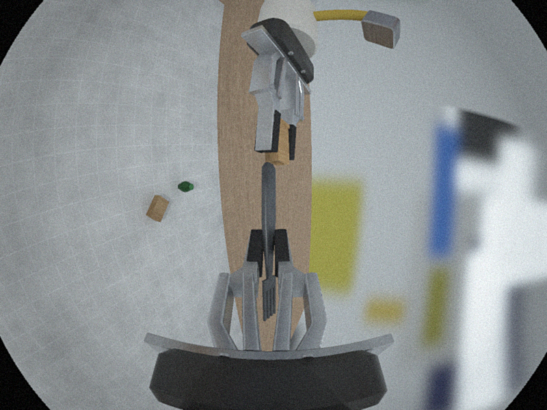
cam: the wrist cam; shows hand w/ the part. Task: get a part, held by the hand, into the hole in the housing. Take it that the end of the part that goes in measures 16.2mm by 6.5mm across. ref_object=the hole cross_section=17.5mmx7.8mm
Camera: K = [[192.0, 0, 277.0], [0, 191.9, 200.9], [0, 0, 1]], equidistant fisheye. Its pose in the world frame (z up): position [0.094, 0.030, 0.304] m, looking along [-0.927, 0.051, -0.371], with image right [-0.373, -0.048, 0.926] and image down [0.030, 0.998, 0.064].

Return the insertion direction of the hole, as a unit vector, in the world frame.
[-0.02, -1.00, -0.08]
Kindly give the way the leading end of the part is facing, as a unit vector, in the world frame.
[-0.10, -0.99, -0.10]
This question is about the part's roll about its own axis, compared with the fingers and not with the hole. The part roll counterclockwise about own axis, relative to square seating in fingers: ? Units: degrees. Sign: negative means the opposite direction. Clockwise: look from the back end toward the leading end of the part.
30
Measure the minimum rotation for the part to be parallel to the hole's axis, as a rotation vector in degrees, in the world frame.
[-1, 0, 4]
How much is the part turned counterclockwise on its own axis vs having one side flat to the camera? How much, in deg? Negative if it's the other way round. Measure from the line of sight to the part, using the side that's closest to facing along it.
32
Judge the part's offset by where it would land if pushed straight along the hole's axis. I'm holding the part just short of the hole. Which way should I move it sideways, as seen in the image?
Right.
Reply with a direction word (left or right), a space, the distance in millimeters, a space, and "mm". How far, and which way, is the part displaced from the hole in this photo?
left 7.5 mm
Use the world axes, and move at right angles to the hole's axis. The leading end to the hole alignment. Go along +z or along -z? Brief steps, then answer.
Move right ≈ 7.5 mm, along [-0.39, -0.07, 0.92]
Move farther from the camera ≈ 13.9 mm, along [-0.92, 0.06, -0.39]
z: 7.5 × 0.92 + 13.9 × -0.39 = 1.5 mm
Answer: +z
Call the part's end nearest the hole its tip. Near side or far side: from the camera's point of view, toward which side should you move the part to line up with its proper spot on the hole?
Far side
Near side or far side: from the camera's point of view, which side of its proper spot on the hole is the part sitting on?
Near side
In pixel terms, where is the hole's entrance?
(277, 163)
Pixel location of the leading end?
(268, 163)
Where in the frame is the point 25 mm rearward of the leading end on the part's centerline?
(268, 193)
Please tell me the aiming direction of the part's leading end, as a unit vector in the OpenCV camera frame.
[0.00, -1.00, 0.08]
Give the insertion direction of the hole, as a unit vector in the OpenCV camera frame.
[-0.02, -1.00, 0.00]
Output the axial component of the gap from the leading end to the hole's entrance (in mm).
3.0
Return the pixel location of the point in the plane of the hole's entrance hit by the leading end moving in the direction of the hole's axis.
(268, 160)
